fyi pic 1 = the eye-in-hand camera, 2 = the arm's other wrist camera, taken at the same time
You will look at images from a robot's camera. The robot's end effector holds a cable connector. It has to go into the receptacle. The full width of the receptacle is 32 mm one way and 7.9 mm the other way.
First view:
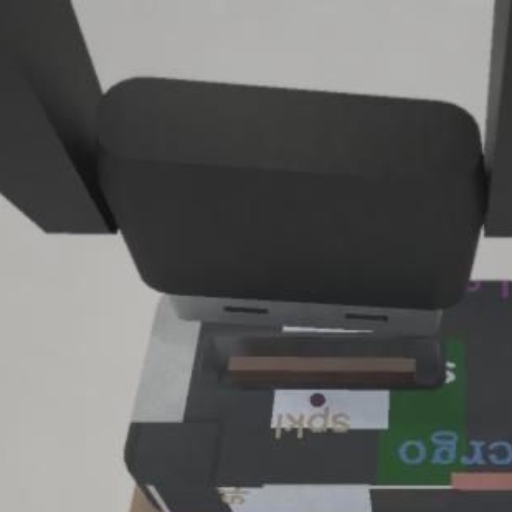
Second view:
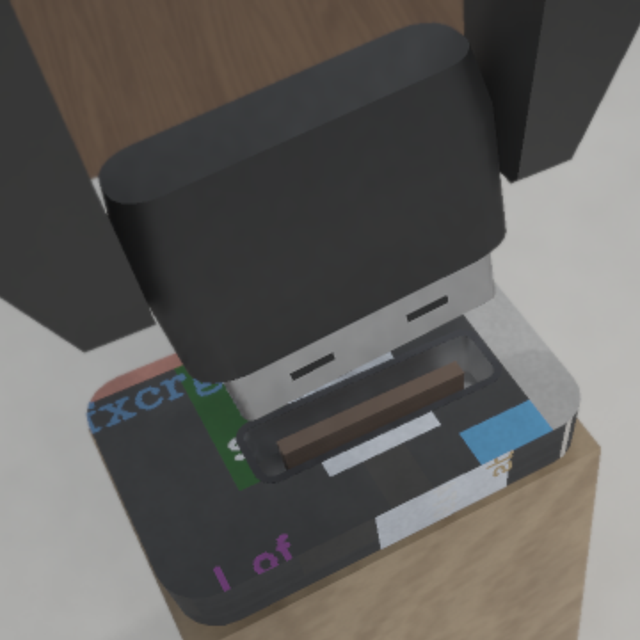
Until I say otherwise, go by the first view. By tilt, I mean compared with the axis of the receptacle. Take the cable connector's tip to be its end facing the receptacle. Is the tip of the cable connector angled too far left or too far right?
Too far left

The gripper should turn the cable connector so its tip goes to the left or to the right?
So the tip goes to the right.

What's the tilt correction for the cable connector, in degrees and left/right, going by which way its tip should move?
3° right

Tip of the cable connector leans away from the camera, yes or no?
Yes

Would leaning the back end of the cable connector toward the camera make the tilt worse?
Yes
